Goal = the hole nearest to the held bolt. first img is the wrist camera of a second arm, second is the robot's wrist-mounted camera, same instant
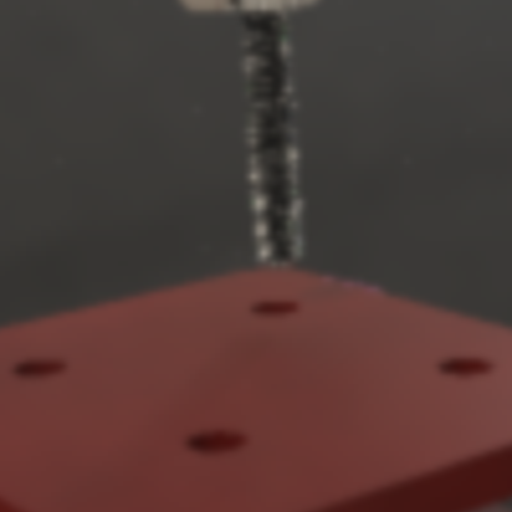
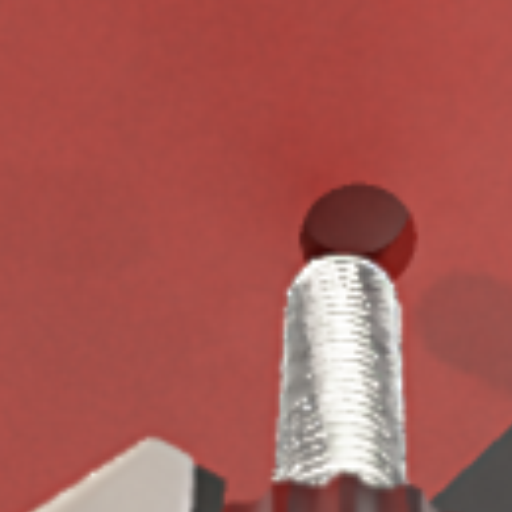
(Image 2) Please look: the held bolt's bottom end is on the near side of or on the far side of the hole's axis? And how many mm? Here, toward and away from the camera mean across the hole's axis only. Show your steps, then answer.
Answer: Image 2: tip at (342, 304), hole at (358, 238)
Image 1: tip at (279, 258), hole at (275, 308)
Let g be the gap along the axis, d the offset away from image 2's camera, and s the offset to the right in image 2
s ≈ -1.5 mm
In image 2 it looks 4.5 mm out along the axis: 0.37 g + 0.93 d + 0.01 s = 4.5
In image 1 it looks 8.4 mm out along the axis: 0.96 g - 0.02 d + 0.27 s = 8.4
Solving: g = 9.2 mm, d = 1.2 mm
Answer: 1.2 mm to the far side

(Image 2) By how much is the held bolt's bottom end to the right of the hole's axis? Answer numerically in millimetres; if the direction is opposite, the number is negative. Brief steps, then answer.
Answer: Tip at (342, 304), hole at (358, 238)
Gap along the axis ≈ 9.1 mm
Pushed straight in, it lands at (339, 255)
Its miss has a component of 20.4 px left
Scale that way ≈ 13.51 px/mm
Offset = 20.4 / 13.51 = 1.5 mm
Answer: -1.5
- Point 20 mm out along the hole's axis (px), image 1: (270, 195)
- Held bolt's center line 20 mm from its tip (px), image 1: (272, 145)
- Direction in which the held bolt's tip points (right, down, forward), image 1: [0.06, 0.98, 0.17]
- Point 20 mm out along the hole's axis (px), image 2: (369, 351)
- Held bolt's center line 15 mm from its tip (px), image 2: (341, 395)
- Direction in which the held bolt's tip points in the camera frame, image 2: [0.00, -0.25, 0.97]
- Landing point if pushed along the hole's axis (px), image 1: (282, 310)
